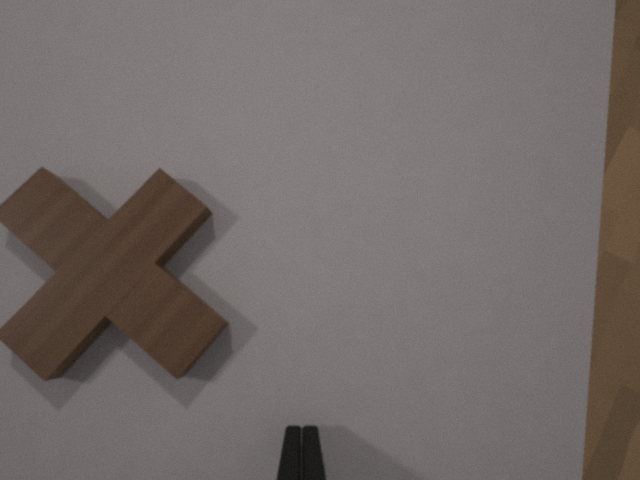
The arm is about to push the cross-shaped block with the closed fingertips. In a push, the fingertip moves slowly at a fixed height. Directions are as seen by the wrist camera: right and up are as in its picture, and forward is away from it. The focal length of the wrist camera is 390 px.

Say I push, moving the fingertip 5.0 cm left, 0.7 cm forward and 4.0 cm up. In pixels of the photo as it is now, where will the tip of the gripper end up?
[177, 329]

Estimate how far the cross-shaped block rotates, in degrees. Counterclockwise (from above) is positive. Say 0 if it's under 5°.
0
